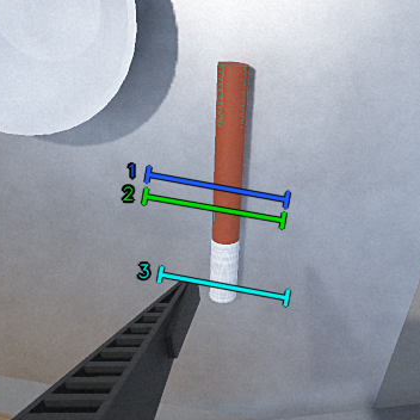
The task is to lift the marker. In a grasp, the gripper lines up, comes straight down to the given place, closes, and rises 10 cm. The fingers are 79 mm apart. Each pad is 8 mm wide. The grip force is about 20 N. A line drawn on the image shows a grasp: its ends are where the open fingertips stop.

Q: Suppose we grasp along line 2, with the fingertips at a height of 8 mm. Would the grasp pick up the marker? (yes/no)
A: yes
